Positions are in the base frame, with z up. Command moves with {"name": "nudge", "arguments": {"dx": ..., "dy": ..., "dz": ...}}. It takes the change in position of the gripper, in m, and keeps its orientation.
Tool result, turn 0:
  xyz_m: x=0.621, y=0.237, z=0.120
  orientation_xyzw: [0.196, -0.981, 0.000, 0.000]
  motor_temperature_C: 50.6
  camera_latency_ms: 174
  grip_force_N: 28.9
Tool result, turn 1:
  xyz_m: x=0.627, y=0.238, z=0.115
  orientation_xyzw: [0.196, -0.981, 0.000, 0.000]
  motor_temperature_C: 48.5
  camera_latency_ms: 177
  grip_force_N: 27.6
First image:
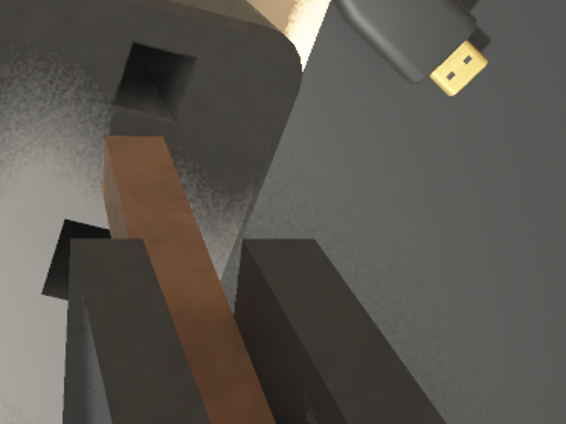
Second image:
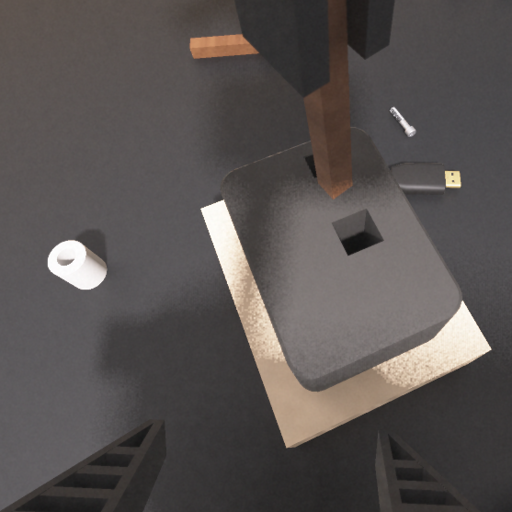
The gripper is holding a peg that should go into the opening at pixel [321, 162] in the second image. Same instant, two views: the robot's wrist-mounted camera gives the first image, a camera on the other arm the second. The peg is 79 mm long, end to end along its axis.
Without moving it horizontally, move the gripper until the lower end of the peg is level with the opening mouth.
{"name": "nudge", "arguments": {"dx": 0.000, "dy": 0.000, "dz": -0.002}}
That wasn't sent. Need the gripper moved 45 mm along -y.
{"name": "nudge", "arguments": {"dx": 0.000, "dy": -0.045, "dz": 0.000}}
